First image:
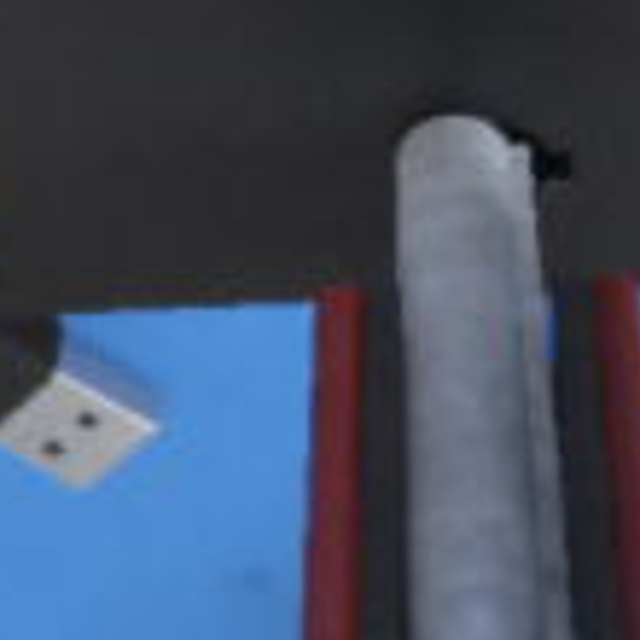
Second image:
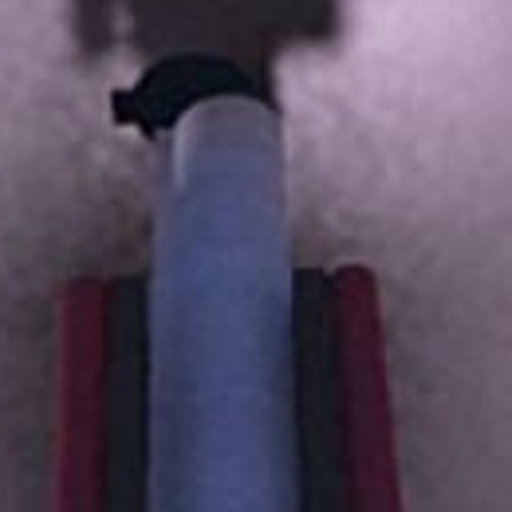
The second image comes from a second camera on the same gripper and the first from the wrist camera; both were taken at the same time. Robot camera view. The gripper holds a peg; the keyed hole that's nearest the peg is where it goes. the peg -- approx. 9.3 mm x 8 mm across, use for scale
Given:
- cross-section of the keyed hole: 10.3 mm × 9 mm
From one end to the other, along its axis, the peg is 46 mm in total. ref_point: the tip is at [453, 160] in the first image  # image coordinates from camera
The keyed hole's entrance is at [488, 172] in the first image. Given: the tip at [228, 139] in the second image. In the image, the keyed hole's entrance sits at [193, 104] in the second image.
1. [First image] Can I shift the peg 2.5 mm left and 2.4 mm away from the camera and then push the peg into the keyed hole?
Not yet. That move goes the wrong way. Shift the peg 2.5 mm right and 2.4 mm away from the camera. Then guide it straight in.
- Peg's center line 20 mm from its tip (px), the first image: [464, 362]
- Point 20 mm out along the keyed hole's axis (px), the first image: [499, 372]
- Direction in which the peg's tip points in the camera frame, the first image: [0.02, -0.74, 0.68]
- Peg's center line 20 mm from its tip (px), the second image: [232, 335]
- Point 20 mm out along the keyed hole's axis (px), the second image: [196, 298]
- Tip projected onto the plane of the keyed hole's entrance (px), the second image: [228, 128]
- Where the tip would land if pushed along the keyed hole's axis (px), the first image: [452, 149]

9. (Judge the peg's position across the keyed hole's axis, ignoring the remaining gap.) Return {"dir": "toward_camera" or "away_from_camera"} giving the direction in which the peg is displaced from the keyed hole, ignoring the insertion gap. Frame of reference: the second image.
{"dir": "away_from_camera"}

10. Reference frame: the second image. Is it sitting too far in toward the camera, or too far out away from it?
Too far out away from it
